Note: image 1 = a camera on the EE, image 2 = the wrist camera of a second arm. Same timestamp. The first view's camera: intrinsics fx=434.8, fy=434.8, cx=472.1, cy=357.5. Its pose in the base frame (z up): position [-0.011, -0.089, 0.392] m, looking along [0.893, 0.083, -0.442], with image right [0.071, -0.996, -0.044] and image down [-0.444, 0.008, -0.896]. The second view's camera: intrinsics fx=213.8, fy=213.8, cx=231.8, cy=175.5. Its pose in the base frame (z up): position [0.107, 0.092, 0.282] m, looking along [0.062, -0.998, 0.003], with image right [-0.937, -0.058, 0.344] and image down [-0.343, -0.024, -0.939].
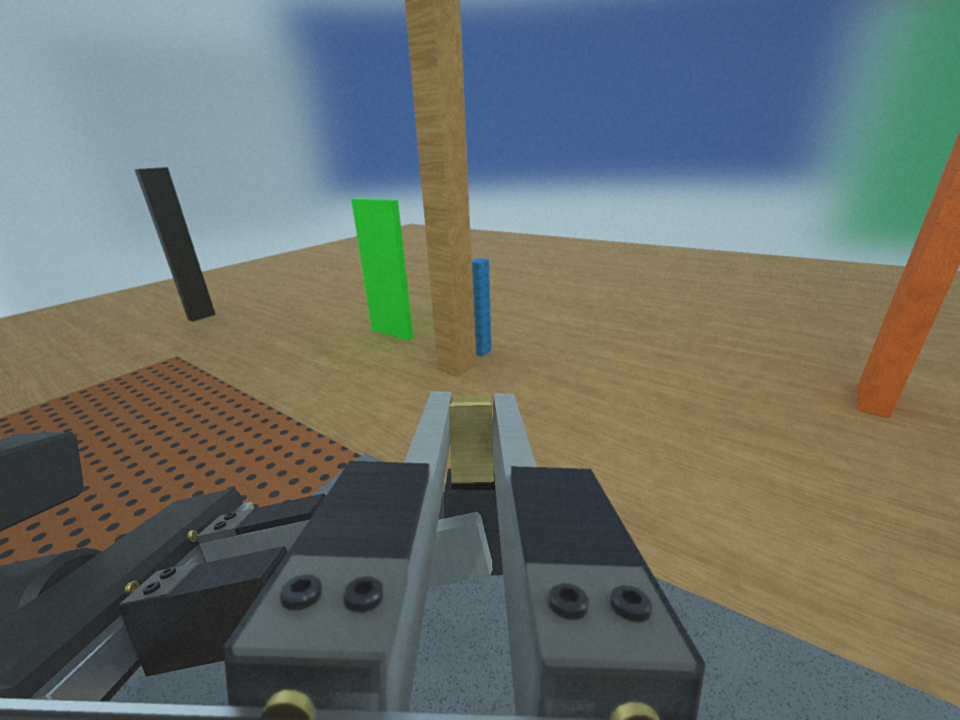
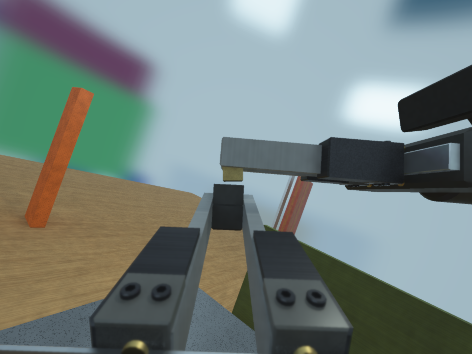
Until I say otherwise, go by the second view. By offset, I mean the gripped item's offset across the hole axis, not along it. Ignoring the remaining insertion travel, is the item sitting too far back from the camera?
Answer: No.

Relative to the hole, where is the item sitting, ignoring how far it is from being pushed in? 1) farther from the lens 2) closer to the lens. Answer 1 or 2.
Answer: 2

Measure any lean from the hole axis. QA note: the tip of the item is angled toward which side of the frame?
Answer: Right

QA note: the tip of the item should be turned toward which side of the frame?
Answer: Left

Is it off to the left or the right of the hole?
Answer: right

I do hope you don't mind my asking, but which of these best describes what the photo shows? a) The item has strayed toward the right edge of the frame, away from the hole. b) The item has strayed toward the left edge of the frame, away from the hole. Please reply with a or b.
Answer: a

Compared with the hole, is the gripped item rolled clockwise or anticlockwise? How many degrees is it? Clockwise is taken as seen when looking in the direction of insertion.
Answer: 0 degrees
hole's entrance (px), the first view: [474, 479]
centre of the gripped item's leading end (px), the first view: [472, 477]
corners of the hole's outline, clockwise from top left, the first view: [453, 470], [495, 470], [498, 490], [451, 489]
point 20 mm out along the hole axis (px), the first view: [475, 429]
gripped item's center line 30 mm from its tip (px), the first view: [470, 398]
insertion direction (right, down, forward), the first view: [-0.01, 0.99, 0.15]
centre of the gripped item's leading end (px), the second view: [232, 181]
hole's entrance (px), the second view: [228, 184]
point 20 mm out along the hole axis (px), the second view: [230, 159]
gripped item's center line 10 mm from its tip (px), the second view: [232, 168]
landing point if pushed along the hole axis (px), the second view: [232, 184]
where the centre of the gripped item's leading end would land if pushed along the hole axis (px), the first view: [472, 483]

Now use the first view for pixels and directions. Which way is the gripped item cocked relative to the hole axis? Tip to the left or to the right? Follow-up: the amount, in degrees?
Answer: right, 2 degrees

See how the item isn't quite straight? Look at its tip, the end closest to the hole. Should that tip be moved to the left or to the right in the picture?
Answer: Left

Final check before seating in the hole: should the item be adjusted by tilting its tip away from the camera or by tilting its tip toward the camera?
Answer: It should be adjusted by tilting its tip 3° away from the camera.

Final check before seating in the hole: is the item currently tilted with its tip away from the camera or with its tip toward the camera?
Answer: It is tilted with its tip 3° toward the camera.
